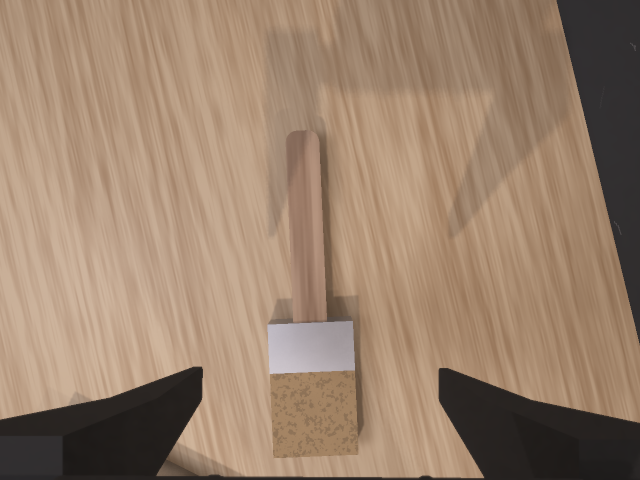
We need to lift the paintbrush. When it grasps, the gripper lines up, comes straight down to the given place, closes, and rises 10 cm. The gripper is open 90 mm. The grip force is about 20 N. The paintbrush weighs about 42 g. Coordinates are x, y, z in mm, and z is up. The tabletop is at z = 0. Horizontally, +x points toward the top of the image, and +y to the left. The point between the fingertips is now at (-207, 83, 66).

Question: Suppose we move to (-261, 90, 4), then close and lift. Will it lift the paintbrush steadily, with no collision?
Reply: Yes

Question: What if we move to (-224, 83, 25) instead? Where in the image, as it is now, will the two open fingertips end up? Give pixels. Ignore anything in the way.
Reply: (229, 385) and (411, 386)

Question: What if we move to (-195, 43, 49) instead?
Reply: (308, 338) and (517, 339)

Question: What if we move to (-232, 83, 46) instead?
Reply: (217, 423) and (423, 424)

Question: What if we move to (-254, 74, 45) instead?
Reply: (238, 472) and (444, 473)

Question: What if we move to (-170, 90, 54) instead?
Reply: (194, 281) and (410, 282)

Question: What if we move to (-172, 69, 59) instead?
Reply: (243, 289) and (467, 290)
